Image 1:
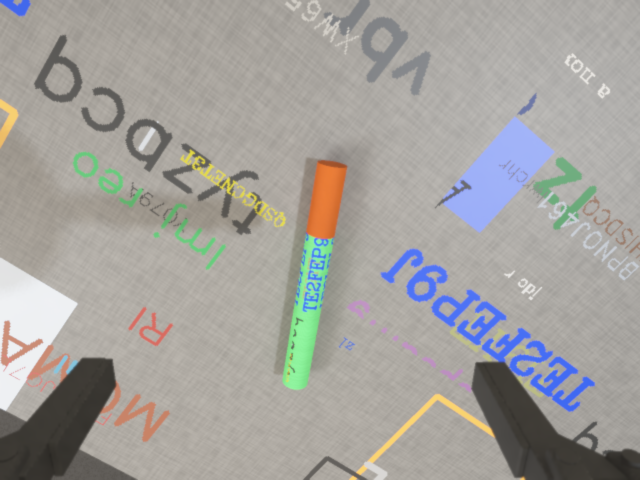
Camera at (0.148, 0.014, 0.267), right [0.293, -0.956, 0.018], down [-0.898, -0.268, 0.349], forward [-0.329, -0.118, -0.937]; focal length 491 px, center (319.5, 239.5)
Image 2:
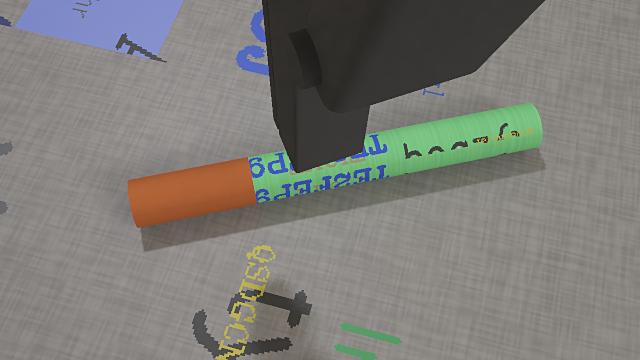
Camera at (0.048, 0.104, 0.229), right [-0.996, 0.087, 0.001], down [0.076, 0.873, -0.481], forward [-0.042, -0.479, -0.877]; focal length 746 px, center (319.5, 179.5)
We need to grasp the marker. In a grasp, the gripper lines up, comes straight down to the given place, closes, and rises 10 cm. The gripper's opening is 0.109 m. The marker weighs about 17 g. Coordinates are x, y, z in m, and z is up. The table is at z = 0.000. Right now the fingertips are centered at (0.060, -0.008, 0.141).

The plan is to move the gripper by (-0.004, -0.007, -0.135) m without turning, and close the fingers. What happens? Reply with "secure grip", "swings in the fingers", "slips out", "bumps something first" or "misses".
secure grip

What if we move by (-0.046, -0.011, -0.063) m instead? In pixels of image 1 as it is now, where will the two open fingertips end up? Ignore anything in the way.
(175, 376) and (413, 379)

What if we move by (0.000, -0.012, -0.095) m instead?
(213, 260) and (435, 263)
